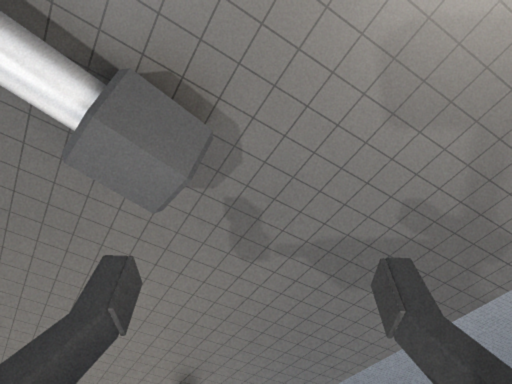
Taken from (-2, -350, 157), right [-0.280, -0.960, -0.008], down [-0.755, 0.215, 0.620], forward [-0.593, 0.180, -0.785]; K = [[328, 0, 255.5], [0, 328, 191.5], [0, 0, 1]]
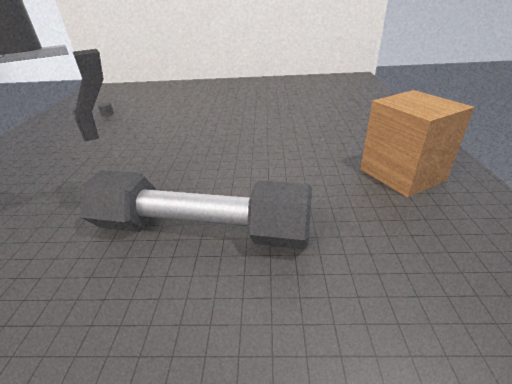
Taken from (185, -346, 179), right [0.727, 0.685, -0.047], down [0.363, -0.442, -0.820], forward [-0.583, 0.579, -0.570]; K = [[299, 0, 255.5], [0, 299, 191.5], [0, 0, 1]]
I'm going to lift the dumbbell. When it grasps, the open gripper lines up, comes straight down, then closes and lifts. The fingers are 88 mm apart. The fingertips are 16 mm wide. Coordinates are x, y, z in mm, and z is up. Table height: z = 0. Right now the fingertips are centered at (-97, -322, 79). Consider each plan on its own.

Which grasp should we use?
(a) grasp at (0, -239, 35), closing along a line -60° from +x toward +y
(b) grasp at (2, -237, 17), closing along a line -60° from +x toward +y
(b)
